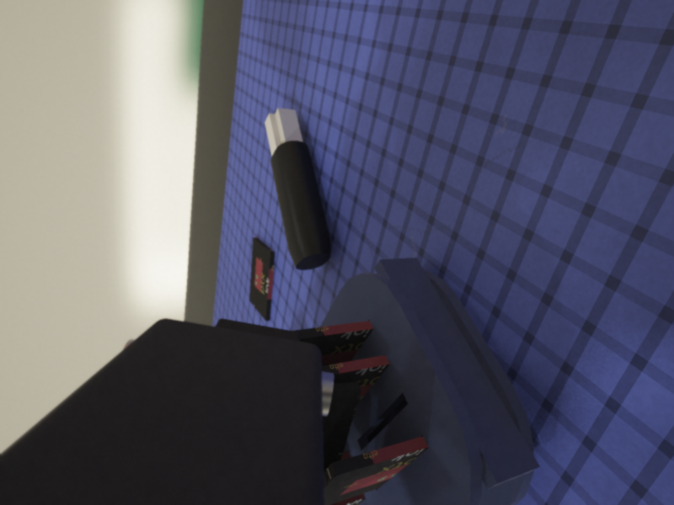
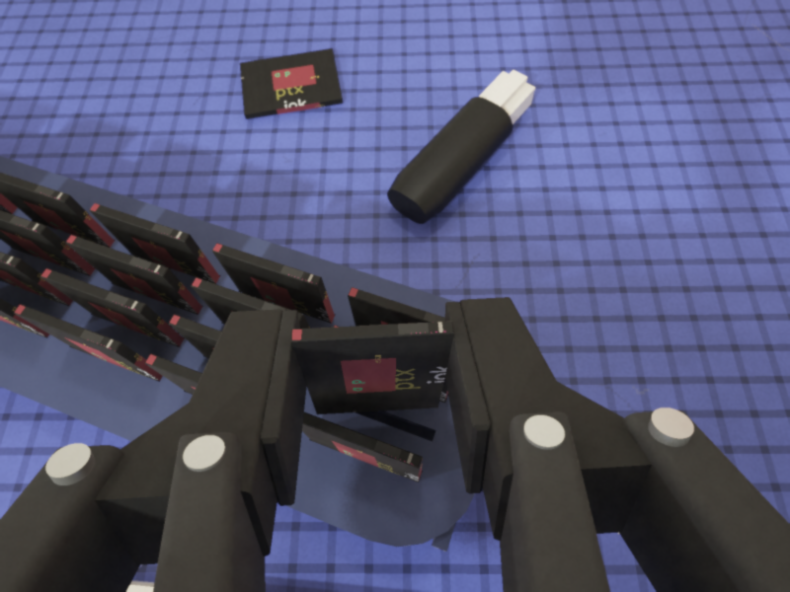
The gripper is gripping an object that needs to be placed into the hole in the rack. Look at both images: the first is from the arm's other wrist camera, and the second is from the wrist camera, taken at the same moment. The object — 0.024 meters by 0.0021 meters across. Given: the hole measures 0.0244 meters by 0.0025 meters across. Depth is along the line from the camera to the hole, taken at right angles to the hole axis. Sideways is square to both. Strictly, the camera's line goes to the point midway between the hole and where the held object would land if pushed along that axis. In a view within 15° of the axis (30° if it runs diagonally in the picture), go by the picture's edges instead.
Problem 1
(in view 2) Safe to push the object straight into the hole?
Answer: No. Swing the object's back end 2 degrees left and 6 degrees toward the bottom of the picture, pivoting on its leading end. Turn it 24 degrees clockwise, as seen from its back end. Then guide it straight in.

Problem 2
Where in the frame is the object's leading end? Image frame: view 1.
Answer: (346, 432)

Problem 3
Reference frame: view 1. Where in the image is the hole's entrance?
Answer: (380, 423)

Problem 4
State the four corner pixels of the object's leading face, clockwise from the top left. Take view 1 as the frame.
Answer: (357, 381), (361, 388), (336, 480), (332, 471)

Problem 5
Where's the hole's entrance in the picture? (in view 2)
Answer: (380, 415)

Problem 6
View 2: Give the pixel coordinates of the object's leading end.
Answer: (377, 406)

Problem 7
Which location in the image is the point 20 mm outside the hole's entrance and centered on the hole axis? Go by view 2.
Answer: (373, 390)

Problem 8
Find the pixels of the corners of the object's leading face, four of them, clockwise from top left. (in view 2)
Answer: (317, 404), (437, 398), (438, 408), (317, 415)

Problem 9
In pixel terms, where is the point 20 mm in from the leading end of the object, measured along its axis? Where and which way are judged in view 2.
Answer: (374, 364)

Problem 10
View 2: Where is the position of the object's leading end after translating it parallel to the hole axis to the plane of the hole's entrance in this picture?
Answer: (380, 415)

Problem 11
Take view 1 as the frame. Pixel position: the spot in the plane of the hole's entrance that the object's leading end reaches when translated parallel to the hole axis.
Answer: (380, 423)

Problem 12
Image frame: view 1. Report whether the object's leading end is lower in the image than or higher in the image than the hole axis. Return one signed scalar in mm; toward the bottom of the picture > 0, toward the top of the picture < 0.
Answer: 0

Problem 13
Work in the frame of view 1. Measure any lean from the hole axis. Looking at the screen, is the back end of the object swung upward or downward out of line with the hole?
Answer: upward

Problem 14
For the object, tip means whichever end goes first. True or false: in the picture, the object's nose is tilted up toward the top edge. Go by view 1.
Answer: False
